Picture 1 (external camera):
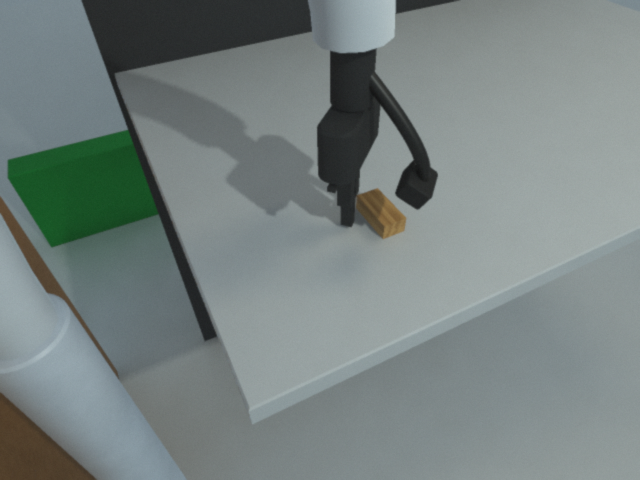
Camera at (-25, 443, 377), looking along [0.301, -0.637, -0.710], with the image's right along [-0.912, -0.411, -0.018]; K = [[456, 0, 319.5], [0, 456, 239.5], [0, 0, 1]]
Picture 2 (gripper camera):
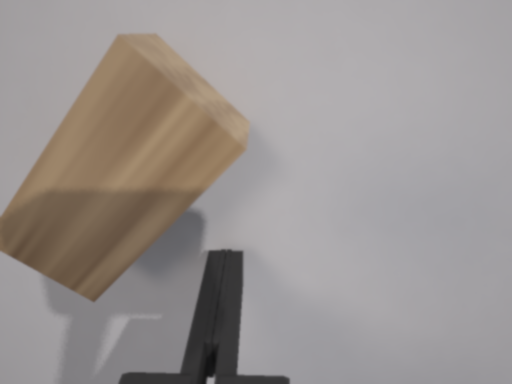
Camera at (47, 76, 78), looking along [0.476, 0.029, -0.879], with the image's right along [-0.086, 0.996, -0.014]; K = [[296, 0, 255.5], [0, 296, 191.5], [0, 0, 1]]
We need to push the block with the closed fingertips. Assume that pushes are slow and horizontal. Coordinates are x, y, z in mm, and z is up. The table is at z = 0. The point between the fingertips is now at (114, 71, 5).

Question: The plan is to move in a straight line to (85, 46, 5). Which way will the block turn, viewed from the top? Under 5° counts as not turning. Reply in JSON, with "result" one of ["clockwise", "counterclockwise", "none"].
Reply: {"result": "none"}
